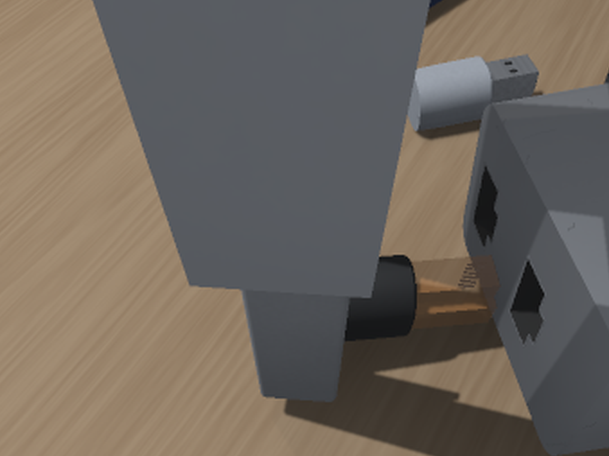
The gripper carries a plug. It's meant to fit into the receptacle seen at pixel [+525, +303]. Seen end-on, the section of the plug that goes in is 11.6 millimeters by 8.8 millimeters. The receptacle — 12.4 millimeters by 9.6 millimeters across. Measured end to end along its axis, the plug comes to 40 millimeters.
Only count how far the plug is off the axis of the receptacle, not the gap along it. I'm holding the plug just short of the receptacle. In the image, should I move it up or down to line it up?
down
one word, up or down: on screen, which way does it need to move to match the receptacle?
down
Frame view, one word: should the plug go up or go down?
down
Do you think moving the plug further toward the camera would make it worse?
No
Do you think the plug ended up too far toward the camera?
No
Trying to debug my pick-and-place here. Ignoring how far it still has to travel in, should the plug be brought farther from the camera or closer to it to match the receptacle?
Closer
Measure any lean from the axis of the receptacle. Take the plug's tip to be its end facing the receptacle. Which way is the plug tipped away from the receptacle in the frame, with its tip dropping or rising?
dropping
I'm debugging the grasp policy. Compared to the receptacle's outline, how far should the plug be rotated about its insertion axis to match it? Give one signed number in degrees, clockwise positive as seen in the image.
-8°
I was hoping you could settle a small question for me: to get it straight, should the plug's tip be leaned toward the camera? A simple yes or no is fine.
Yes
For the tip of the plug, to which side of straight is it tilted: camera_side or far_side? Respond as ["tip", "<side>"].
["tip", "far_side"]
